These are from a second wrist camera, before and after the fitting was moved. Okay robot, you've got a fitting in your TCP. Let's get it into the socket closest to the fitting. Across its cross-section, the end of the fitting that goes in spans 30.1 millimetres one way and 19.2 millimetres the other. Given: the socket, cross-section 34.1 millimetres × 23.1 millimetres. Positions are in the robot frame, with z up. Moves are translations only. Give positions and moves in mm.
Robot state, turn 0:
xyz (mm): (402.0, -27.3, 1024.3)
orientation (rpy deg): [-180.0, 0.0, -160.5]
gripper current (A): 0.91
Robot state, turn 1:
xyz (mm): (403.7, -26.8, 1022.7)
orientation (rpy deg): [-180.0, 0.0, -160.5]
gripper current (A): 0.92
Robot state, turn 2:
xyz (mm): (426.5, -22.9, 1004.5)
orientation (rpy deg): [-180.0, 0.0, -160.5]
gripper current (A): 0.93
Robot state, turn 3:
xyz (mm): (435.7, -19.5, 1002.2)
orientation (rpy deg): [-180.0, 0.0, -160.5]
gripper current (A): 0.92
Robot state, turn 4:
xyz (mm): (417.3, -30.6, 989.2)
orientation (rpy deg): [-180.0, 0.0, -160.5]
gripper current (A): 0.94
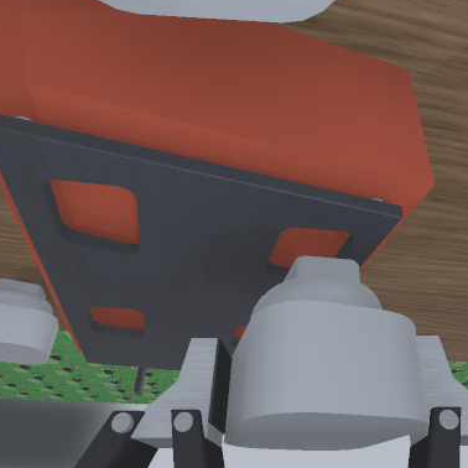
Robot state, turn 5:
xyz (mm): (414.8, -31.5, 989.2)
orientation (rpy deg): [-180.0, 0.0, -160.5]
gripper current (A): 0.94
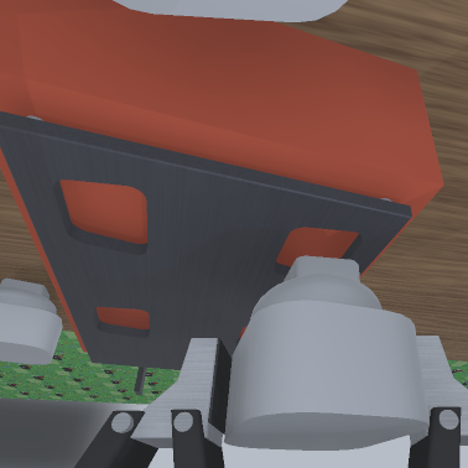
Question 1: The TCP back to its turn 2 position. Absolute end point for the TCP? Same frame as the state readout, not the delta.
(426.5, -22.9, 1004.5)
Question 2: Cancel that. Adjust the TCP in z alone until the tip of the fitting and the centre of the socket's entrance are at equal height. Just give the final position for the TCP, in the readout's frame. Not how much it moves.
(414.8, -31.5, 980.8)
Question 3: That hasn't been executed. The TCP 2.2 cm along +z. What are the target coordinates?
(414.8, -31.5, 1011.2)
